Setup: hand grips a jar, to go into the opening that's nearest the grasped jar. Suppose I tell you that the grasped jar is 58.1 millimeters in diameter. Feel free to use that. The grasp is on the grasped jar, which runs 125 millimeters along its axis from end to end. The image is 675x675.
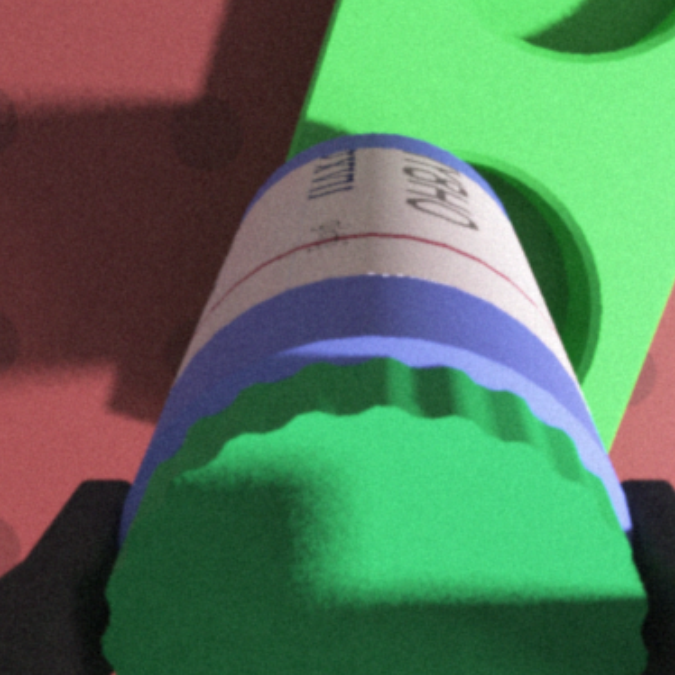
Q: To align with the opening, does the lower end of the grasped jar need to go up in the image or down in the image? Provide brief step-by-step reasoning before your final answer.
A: Leading end at (375, 273), opening at (441, 315)
Gap along the axis ≈ 12.1 mm
Pushed straight in, it lands at (373, 268)
Its miss has a component of 47.3 px up in the image
Scale that way ≈ 4.61 px/mm
Offset = 47.3 / 4.61 = 10.3 mm
Answer: down
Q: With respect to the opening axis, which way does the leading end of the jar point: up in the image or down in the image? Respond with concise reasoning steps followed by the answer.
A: Leading end at (375, 273)
50 mm back along its center line: (375, 367)
If it were straight, that would be at (388, 303)
The difference has a component of 65.2 px down in the image
At about 6.11 px/mm, that's 65.2 / 6.11 = 10.7 mm
Its tail end leans asin(10.7 / 50) = 12° that way, so its leading end points up in the image
Answer: up
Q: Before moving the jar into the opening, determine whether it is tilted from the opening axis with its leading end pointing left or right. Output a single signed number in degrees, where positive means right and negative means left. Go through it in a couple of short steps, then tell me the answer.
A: Leading end at (375, 273)
50 mm back along its center line: (375, 367)
If it were straight, that would be at (388, 303)
The difference has a component of 12.5 px left
At about 6.17 px/mm, that's 12.5 / 6.17 = 2.0 mm
Its tail end leans asin(2.0 / 50) = 2° that way, so its leading end points right
Answer: 2
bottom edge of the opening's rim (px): (439, 462)
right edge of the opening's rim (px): (593, 314)
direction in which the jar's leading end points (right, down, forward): [0.00, -0.41, 0.91]
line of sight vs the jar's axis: 18 degrees
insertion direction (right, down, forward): [-0.04, -0.20, 0.98]
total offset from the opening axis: 18.1 mm
